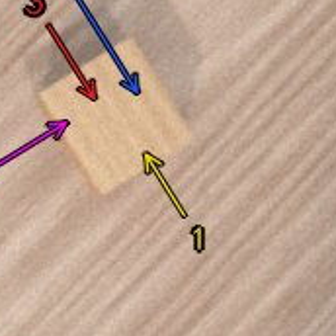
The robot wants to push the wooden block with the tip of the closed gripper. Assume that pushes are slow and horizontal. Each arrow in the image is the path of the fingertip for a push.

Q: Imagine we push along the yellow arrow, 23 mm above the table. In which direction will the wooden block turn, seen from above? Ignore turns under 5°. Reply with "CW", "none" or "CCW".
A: none
